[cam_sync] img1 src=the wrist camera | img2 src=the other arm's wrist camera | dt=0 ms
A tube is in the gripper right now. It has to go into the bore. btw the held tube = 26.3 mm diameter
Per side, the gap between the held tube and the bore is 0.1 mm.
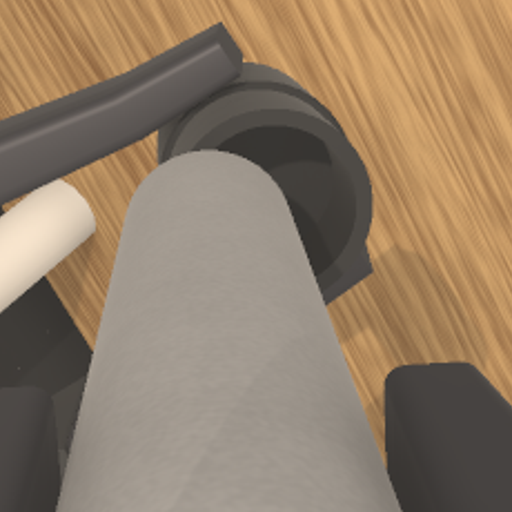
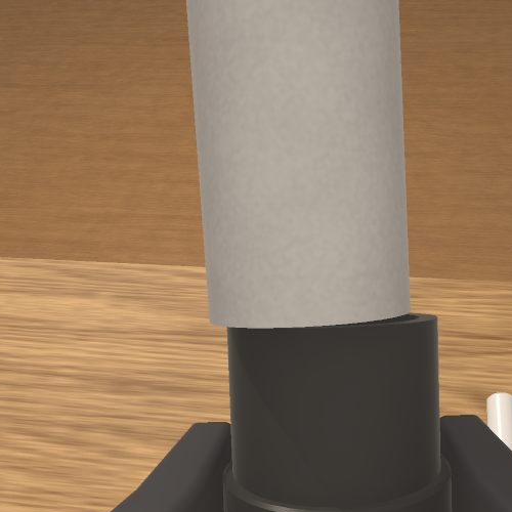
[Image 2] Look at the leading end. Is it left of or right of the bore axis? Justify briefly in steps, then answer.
Leading end at (310, 314), bore at (331, 318)
Gap along the axis ≈ 1.4 mm
Pushed straight in, it lands at (310, 324)
Its miss has a component of 21.2 px left
Scale that way ≈ 6.96 px/mm
Offset = 21.2 / 6.96 = 3.0 mm
=> Left
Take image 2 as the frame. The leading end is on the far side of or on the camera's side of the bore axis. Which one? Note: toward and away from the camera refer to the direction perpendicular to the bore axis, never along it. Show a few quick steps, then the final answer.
Image 2: leading end at (310, 314), bore at (331, 318)
Image 1: leading end at (208, 233), bore at (272, 208)
Let g be the gap along the axis, d the offset away from image 2's camera, and s the offset to the right in image 2
s ≈ -3.0 mm
In image 2 it looks 0.6 mm out along the axis: 1.0 g + 0.07 d = 0.6
In image 1 it looks -10.6 mm across the axis (right is positive): 0.99 d + 0.15 s = -10.6
Solving: g = 1.3 mm, d = -10.3 mm
=> Camera's side
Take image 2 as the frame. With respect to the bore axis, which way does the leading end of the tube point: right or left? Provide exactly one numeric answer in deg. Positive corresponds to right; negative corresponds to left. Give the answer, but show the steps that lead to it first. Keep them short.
Leading end at (310, 314)
30 mm back along its center line: (297, 81)
If it were straight, that would be at (303, 84)
The difference has a component of 5.1 px left
At about 7.74 px/mm, that's 5.1 / 7.74 = 0.7 mm
Its back end leans asin(0.7 / 30) = 1° that way, so its leading end points right
=> 1
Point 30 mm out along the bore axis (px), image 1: (299, 263)
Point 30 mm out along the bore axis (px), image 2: (326, 120)
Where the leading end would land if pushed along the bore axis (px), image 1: (207, 230)
